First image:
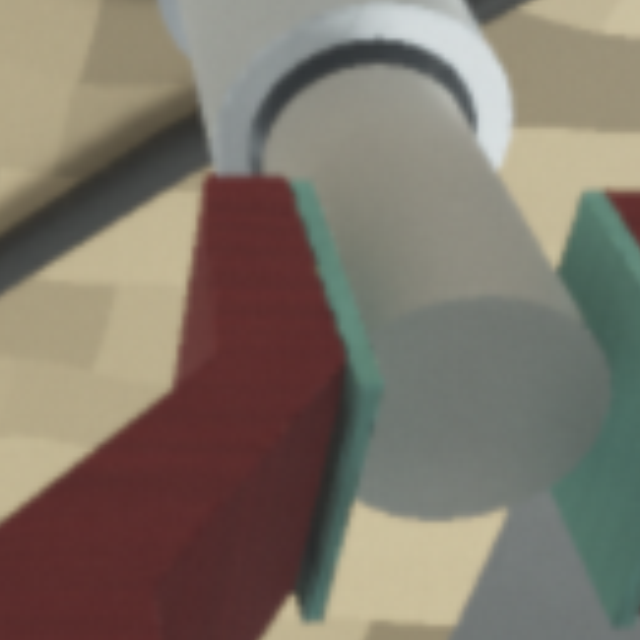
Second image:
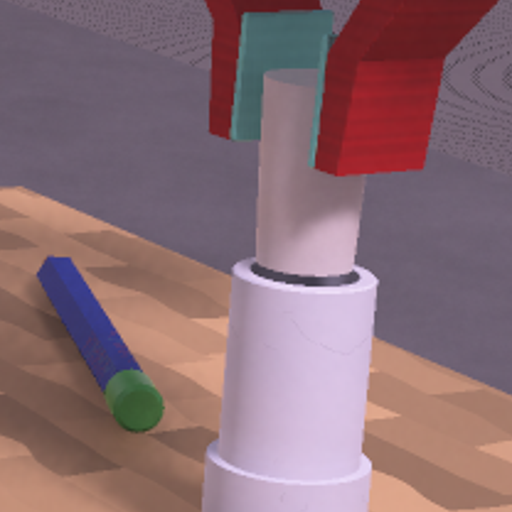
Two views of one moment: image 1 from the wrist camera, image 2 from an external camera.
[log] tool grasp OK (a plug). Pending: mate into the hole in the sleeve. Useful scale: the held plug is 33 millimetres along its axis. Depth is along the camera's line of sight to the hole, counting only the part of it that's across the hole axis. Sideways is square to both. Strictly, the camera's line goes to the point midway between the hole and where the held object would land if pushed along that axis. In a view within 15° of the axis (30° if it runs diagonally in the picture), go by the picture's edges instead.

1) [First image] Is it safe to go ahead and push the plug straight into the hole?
Yes. It's lined up and straight, so push it straight in.
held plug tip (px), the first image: (364, 155)
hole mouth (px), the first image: (361, 141)
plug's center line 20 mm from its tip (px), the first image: (418, 300)
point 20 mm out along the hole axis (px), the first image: (415, 283)
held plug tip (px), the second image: (304, 264)
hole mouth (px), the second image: (305, 272)
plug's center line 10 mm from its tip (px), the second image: (309, 207)
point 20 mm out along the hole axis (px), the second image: (315, 159)
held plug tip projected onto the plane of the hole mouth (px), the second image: (303, 272)
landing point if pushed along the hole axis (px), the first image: (361, 145)
